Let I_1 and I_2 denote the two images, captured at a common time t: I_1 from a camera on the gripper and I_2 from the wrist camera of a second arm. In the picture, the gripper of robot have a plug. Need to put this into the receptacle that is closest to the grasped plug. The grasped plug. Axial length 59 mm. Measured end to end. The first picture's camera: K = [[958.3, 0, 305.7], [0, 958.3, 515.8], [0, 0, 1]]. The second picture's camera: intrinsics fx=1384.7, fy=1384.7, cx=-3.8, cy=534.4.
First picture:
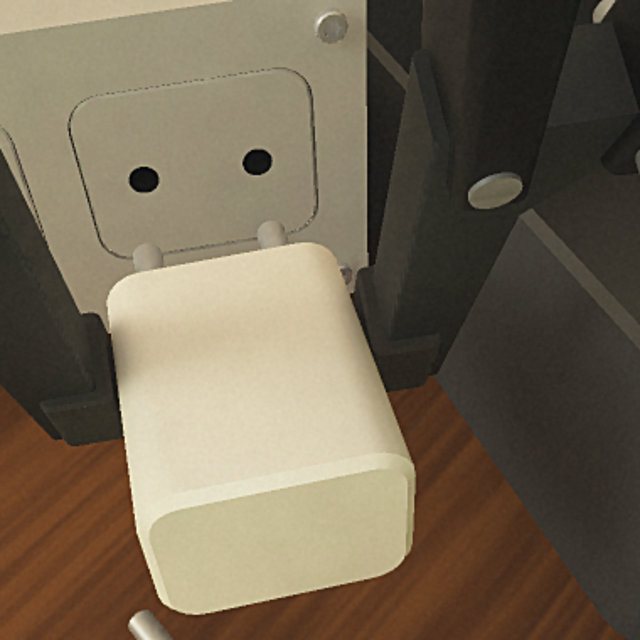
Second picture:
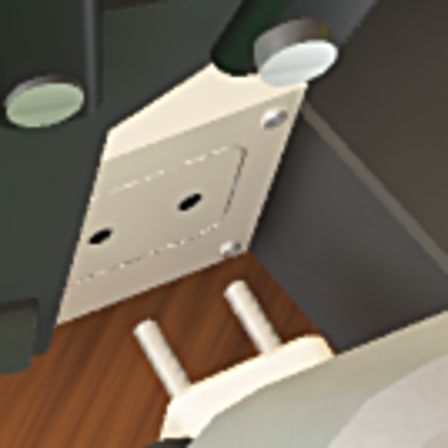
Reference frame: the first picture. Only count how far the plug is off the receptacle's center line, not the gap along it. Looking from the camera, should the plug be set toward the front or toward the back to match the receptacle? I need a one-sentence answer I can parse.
It should be set toward the back.
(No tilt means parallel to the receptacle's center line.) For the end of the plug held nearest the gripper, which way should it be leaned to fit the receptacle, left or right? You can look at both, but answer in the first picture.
left
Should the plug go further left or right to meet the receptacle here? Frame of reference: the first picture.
right
